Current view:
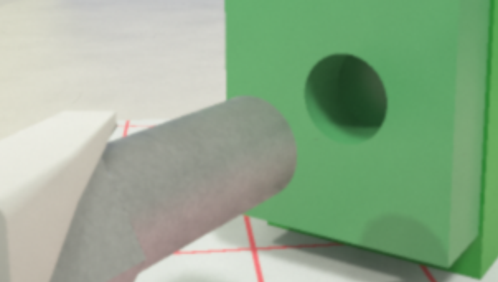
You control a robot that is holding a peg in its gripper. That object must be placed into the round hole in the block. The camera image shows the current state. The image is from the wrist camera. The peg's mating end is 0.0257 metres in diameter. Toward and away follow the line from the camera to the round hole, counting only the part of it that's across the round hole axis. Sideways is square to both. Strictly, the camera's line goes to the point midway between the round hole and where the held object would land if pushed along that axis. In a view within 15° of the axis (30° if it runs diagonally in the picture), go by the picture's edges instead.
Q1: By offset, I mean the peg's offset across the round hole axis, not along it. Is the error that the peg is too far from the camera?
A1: Yes
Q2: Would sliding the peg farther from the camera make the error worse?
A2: Yes
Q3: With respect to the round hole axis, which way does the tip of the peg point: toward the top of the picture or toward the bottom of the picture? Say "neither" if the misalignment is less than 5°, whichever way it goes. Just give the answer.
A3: neither
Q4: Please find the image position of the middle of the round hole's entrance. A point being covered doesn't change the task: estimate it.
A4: (344, 99)
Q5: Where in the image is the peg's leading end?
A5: (256, 144)
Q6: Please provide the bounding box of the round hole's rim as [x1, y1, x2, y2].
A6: [304, 53, 387, 144]
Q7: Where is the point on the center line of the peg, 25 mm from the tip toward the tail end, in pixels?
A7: (193, 174)
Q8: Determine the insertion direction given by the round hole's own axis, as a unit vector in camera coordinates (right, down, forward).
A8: [0.55, -0.15, 0.82]
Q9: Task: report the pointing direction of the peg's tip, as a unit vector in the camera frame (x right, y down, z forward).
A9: [0.54, -0.15, 0.82]
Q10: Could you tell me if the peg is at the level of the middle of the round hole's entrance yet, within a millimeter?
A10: No
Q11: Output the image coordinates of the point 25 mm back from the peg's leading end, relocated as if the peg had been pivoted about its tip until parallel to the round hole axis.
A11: (192, 173)
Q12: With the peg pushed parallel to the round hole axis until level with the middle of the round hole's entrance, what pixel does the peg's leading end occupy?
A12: (326, 113)
